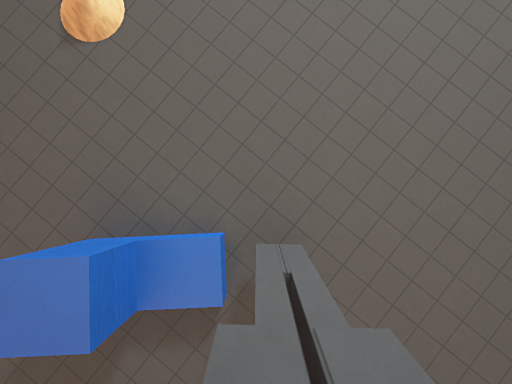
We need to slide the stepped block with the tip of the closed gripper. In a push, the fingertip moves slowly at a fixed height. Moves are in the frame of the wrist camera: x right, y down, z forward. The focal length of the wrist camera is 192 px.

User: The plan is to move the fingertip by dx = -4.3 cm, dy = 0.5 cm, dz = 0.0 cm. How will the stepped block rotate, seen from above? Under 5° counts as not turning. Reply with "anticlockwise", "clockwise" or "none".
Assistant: none

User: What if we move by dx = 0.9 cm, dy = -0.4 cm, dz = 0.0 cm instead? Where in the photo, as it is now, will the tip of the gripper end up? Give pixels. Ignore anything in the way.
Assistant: [292, 249]

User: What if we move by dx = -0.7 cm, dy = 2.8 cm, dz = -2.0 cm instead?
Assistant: [269, 319]

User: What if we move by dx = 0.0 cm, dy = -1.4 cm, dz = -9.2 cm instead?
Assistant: [342, 355]

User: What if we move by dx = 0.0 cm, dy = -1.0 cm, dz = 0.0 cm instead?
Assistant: [278, 239]
